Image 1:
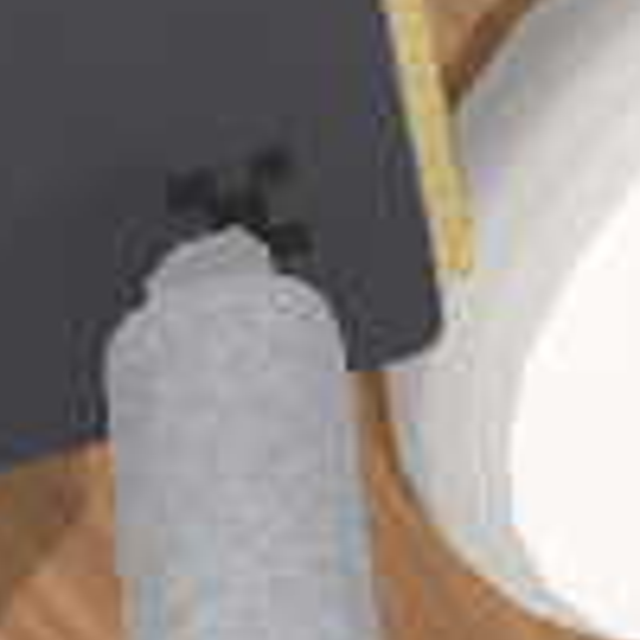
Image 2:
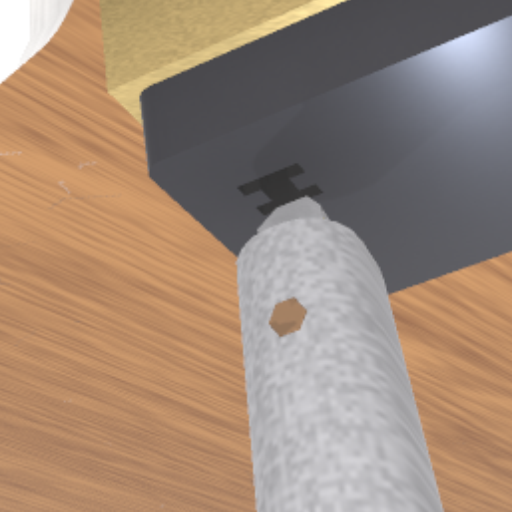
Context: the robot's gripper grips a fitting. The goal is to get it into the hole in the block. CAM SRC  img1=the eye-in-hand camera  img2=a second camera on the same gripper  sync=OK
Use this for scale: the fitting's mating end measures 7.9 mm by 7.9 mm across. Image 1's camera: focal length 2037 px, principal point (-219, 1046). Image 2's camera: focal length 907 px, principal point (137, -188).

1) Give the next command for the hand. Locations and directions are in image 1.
Swing the fitting's tail end 2.4° left and 15.9° to the near side, pivoting on its leading end. Move the fitting 1.6 mm right. Then guide it straight in.
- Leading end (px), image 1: (215, 254)
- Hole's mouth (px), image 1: (238, 217)
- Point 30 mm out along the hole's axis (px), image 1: (253, 519)
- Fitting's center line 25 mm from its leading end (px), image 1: (246, 582)
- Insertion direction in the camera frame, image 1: [0.10, -0.82, 0.57]
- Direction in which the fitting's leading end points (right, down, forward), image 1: [0.00, -0.94, 0.34]
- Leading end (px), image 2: (299, 212)
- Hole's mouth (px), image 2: (280, 190)
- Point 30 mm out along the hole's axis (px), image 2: (350, 481)
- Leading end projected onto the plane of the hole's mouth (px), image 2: (292, 185)
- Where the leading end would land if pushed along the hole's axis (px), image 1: (214, 223)
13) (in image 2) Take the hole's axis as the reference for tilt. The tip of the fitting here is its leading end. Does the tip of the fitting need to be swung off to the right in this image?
No.
